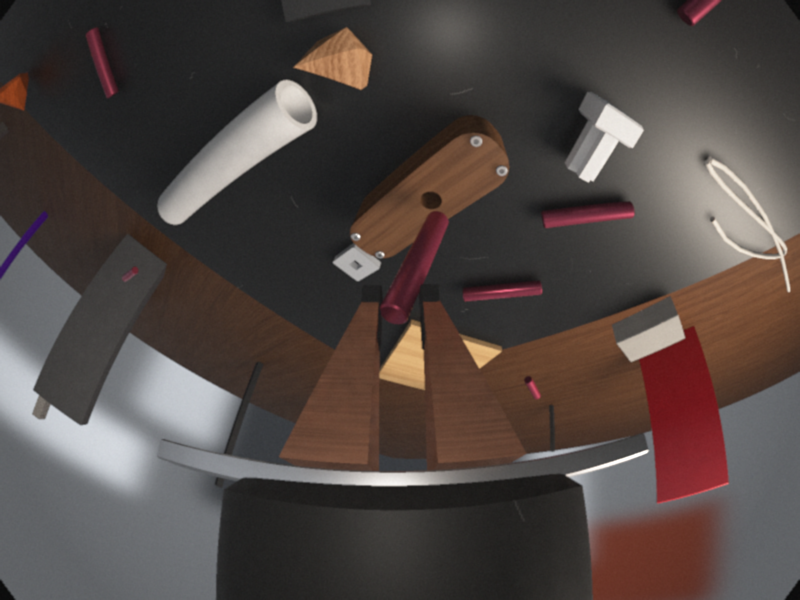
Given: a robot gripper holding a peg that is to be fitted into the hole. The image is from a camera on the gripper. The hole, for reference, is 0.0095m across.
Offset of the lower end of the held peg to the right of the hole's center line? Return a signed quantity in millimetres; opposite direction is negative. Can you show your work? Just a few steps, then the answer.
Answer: Tip at [437, 219], hole at [431, 200]
Gap along the axis ≈ 9.5 mm
Pushed straight in, it lands at [439, 206]
Its miss has a component of 9.1 px to the right
Scale that way ≈ 2.31 px/mm
Offset = 9.1 / 2.31 = 3.9 mm
Answer: 3.9
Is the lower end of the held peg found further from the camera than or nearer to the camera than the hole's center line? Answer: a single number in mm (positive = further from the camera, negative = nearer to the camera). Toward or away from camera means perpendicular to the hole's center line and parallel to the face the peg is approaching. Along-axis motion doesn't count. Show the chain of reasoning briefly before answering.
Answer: Tip at [437, 219], hole at [431, 200]
Gap along the axis ≈ 9.5 mm
Pushed straight in, it lands at [439, 206]
Its miss has a component of 5.0 px further from the camera
Scale that way ≈ 1.88 px/mm
Offset = 5.0 / 1.88 = 2.7 mm
Answer: 2.7
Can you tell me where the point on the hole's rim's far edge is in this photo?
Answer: [429, 209]
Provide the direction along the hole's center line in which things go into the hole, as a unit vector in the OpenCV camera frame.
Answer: [0.16, -0.78, 0.60]
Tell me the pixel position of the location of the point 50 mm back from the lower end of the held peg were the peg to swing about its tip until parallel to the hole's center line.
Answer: [425, 320]
